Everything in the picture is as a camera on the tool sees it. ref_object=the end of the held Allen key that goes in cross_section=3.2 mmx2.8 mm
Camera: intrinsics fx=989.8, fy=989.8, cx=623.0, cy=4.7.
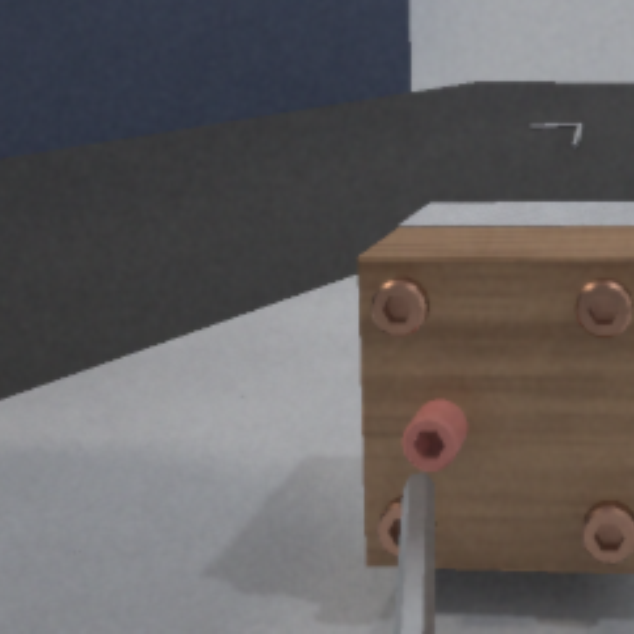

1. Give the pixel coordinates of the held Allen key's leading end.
x=419, y=486

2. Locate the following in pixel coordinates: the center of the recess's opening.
x=428, y=445

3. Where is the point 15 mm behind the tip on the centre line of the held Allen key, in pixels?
x=416, y=567

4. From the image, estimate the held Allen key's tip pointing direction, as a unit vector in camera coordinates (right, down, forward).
[-0.19, 0.00, 0.98]

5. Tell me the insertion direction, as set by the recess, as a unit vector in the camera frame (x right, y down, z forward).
[0.09, 0.00, 1.00]

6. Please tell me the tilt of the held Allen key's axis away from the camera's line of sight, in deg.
26°

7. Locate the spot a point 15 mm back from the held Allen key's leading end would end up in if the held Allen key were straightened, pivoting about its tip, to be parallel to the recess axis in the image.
x=368, y=569

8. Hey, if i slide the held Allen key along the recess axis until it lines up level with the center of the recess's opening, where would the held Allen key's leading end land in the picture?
x=442, y=448

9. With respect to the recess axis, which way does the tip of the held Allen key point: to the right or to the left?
Left

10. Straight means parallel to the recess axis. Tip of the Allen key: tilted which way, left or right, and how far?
16° to the left

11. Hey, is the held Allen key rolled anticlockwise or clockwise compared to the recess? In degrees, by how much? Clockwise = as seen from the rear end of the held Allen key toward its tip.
Anticlockwise, 3°
